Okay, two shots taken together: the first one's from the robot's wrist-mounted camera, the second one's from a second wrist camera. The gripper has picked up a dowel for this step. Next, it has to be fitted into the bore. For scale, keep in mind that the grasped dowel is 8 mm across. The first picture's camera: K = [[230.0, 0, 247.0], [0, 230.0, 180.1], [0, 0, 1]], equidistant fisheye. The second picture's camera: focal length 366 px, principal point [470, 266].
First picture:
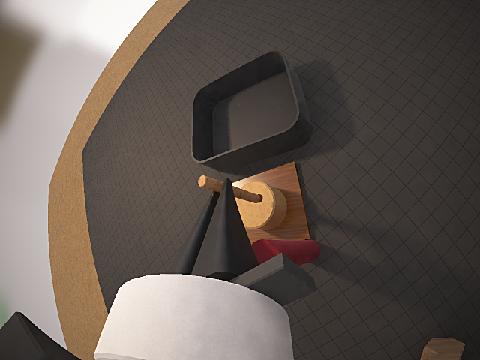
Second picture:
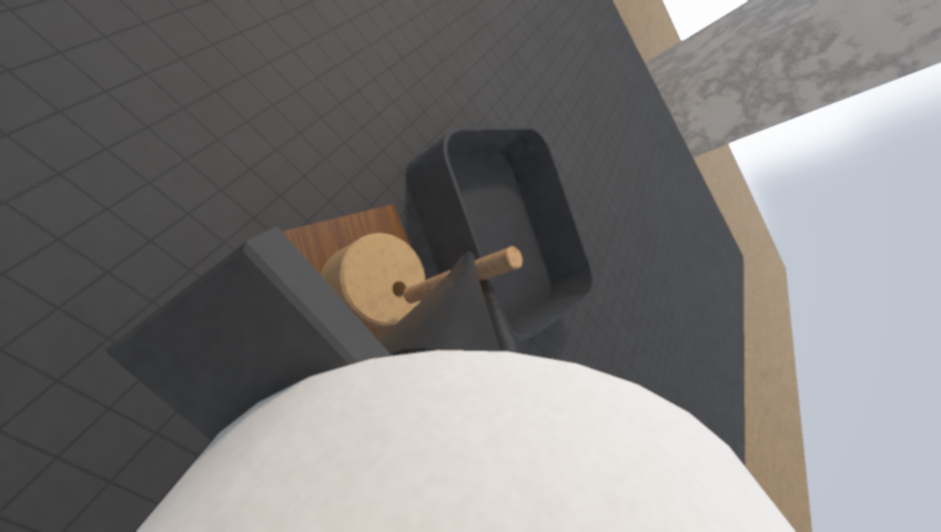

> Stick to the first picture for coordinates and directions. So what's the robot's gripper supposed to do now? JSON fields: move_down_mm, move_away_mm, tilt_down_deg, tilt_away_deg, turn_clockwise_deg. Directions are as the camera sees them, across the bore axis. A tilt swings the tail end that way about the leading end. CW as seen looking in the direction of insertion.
{"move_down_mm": -1.2, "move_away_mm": 5.3, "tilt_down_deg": 0, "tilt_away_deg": -3, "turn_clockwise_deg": 0}
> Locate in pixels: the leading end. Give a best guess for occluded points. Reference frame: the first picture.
[256, 199]
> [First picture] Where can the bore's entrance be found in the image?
[259, 198]
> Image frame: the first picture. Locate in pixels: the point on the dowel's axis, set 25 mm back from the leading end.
[239, 193]
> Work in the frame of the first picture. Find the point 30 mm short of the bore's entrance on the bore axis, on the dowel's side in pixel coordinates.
[241, 192]
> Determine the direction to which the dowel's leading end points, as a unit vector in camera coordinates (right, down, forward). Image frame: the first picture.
[0.57, 0.24, 0.79]
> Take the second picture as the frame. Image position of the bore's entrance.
[399, 289]
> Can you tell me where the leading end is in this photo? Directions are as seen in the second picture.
[410, 295]
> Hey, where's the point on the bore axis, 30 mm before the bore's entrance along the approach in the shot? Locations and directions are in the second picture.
[433, 278]
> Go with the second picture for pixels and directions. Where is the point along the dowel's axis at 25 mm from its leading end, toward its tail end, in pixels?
[441, 284]
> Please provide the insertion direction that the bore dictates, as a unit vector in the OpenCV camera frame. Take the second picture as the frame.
[-0.65, 0.20, 0.73]
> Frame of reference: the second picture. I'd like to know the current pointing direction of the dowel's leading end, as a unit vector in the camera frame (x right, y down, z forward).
[-0.66, 0.25, 0.71]
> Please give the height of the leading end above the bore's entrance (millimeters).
13
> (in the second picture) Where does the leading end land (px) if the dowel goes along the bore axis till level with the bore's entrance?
[396, 299]
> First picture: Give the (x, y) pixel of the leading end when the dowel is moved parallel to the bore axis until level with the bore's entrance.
[263, 201]
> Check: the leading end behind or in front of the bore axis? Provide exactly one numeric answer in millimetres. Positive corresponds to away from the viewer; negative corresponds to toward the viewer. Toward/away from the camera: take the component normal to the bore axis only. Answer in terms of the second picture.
-3
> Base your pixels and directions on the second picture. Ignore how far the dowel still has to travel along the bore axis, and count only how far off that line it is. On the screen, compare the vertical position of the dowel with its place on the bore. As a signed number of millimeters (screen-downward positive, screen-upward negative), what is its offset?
+4 mm
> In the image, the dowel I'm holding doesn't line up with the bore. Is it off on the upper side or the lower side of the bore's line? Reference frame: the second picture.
lower
